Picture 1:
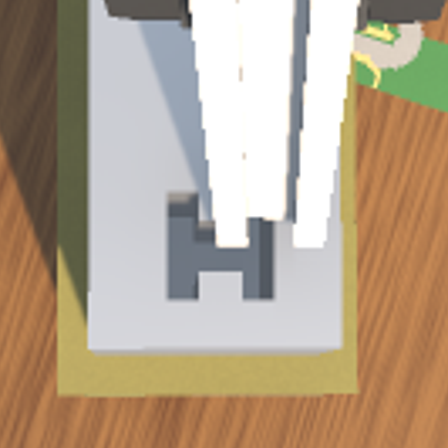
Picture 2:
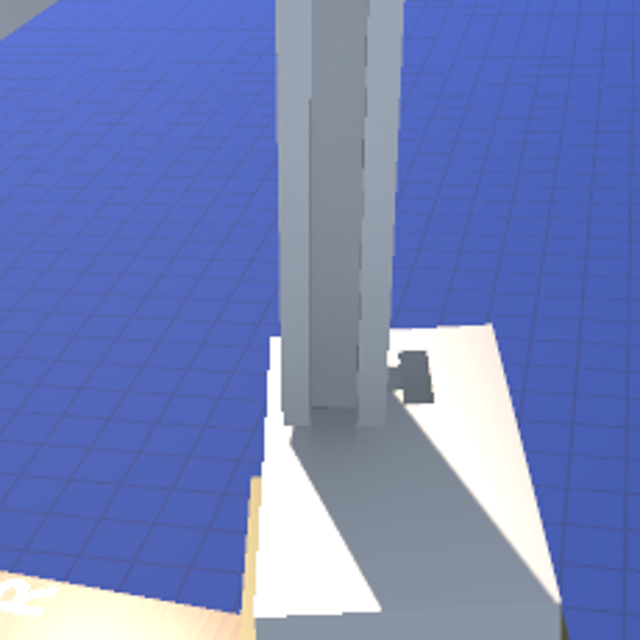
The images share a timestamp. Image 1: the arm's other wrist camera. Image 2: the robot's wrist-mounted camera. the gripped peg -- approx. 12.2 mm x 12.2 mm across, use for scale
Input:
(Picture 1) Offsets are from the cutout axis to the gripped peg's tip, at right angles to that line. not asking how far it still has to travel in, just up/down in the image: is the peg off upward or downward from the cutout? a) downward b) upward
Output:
b
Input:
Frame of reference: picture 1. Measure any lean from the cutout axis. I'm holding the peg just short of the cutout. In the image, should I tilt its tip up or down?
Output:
Up
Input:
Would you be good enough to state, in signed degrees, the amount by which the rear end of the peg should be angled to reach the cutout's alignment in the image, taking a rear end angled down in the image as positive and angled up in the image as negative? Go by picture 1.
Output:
+9.2°
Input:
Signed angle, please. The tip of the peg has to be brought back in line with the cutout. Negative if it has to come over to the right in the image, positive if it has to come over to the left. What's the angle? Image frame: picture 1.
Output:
4.0°
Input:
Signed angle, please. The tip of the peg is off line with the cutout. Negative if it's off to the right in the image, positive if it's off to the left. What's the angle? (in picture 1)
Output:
-4.0°
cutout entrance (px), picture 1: (220, 246)
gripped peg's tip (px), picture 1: (271, 197)
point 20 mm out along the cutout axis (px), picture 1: (228, 227)
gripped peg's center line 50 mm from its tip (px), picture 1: (273, 30)
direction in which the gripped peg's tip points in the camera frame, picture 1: [0.02, 0.22, 0.97]
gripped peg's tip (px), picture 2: (334, 395)
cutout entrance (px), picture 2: (380, 378)
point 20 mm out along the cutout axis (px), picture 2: (373, 236)
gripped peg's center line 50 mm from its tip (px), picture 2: (339, 25)
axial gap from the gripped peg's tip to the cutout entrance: 1 mm
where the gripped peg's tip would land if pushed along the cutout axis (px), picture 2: (334, 405)
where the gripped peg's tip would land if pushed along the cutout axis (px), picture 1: (270, 198)
